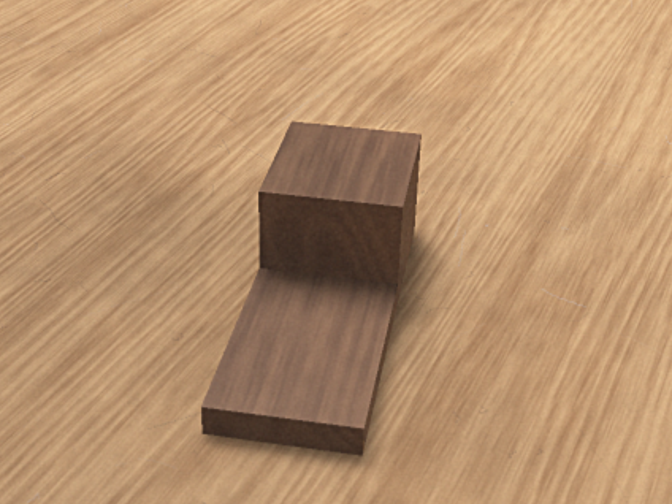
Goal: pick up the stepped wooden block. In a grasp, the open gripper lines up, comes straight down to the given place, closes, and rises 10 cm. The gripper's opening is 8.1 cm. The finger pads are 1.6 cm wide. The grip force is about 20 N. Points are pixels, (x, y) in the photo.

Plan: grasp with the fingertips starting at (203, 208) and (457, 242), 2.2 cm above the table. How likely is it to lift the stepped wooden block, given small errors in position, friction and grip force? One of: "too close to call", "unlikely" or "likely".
likely
